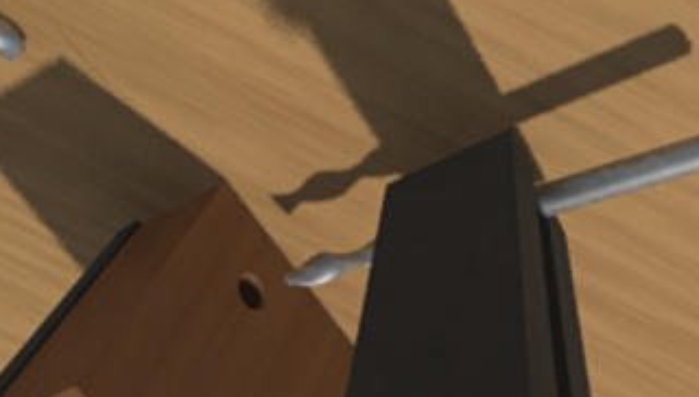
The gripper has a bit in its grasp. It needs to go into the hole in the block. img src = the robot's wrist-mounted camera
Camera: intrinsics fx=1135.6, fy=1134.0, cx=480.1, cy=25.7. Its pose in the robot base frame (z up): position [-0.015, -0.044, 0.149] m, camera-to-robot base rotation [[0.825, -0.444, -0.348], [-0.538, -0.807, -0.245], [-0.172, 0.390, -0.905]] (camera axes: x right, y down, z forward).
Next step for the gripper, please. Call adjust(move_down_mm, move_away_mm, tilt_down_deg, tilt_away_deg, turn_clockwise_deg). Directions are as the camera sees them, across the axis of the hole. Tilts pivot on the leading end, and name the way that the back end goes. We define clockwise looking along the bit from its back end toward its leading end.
adjust(-0.6, -0.7, -7, 1, 0)
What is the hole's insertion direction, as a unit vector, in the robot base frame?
[-1.00, 0.00, 0.00]
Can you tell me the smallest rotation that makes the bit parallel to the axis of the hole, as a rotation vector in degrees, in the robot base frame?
[0, 4, 6]
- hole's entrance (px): [252, 291]
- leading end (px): [292, 277]
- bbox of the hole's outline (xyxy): [240, 275, 263, 308]
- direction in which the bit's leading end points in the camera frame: [-0.87, 0.33, 0.38]
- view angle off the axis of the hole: 54 degrees
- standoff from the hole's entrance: 7.4 mm
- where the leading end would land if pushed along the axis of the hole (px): [256, 294]
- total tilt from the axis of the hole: 7 degrees
